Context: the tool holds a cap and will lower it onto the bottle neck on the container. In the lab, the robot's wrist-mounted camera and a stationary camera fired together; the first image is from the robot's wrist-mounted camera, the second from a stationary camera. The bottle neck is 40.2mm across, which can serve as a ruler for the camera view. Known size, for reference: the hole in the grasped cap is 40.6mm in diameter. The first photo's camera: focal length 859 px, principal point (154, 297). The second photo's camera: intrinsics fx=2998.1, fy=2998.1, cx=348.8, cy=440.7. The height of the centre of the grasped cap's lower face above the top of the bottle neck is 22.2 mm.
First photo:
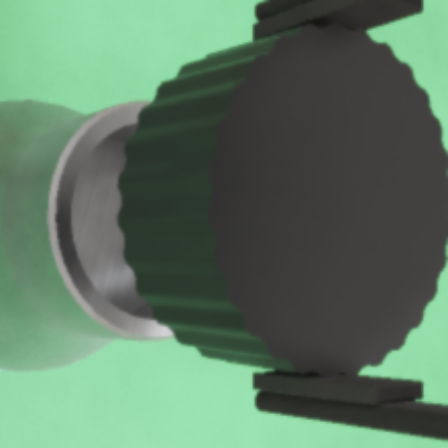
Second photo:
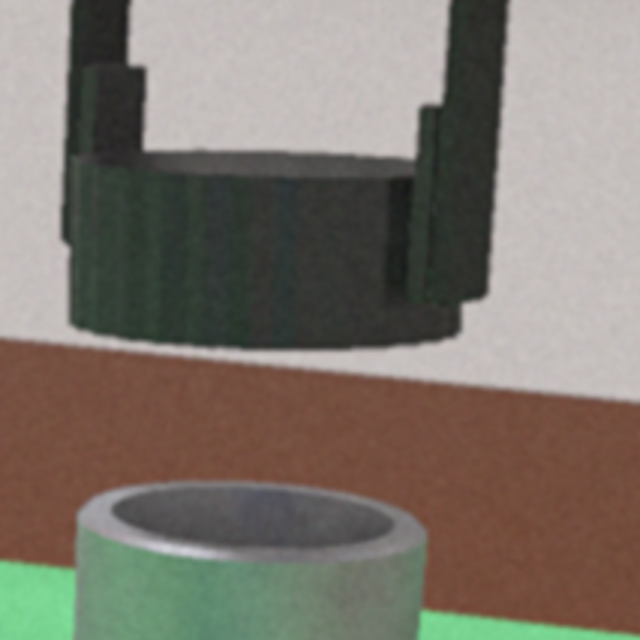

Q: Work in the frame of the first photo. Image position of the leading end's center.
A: (247, 209)

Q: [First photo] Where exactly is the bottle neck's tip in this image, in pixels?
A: (157, 221)

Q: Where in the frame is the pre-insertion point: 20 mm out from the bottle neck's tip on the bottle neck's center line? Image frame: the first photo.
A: (237, 211)

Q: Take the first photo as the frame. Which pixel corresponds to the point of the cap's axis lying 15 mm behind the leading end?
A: (324, 204)

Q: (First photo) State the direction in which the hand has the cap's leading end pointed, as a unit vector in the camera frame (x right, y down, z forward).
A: [-0.58, -0.05, 0.81]

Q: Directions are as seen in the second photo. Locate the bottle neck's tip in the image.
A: (253, 516)

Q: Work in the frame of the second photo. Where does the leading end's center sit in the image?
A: (265, 326)

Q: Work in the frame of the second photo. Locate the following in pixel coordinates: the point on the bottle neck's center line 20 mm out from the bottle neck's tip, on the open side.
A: (263, 345)

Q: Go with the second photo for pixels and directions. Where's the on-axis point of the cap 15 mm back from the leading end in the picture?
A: (268, 194)

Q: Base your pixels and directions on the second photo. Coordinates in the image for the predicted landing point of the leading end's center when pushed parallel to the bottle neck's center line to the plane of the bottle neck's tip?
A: (254, 516)

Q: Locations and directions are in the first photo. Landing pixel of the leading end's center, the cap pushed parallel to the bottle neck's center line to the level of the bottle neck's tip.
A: (157, 220)

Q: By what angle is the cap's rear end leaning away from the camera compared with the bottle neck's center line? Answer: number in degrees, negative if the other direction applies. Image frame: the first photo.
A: -1

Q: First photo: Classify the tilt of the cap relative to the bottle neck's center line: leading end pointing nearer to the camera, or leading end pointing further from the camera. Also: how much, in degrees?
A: further, 1 deg

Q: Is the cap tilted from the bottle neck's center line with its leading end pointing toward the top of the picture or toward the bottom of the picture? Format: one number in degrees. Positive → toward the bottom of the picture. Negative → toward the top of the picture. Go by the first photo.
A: -3

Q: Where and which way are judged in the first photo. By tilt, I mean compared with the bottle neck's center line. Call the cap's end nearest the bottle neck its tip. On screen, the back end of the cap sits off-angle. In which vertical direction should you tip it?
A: Up
